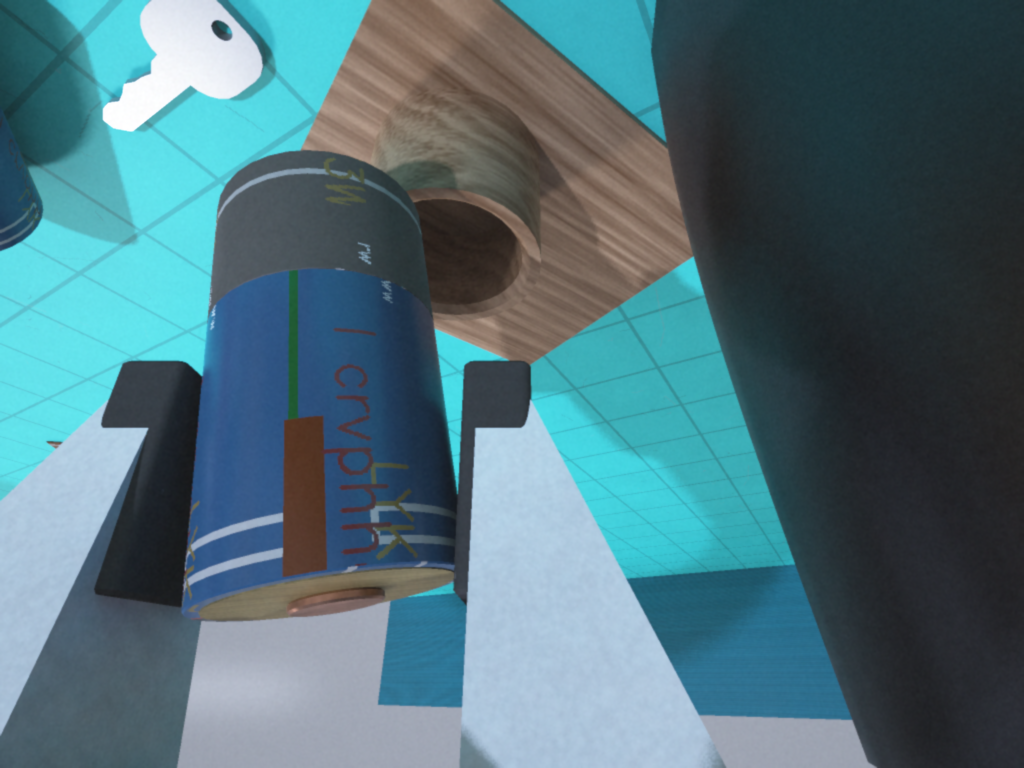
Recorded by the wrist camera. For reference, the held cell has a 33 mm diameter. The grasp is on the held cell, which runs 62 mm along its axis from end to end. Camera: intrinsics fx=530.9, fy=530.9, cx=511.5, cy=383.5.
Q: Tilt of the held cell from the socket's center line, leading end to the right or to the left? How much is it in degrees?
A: 12° left
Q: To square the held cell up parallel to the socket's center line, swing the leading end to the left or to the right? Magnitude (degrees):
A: 12° right
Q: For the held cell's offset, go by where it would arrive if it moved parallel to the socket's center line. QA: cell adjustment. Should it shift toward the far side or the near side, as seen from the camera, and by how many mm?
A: Far side, 17.0 mm
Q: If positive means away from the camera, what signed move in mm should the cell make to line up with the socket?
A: +17.0 mm
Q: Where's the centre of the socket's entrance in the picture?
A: (448, 264)
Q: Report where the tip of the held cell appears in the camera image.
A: (325, 228)
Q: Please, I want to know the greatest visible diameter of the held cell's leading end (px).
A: 203
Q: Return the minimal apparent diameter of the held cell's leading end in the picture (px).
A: 137
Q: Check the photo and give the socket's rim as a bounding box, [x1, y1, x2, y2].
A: [372, 205, 522, 310]
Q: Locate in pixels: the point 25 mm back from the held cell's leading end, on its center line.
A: (328, 350)
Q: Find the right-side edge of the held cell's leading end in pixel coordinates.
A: (418, 236)
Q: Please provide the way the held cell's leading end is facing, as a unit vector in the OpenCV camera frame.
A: [-0.18, -0.88, 0.44]
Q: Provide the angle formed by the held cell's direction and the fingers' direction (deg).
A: 10
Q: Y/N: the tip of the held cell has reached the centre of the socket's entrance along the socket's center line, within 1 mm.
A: no
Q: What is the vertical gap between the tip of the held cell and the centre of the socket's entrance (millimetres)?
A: 14.0
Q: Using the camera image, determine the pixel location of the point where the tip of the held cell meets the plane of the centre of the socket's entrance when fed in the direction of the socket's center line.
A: (339, 175)
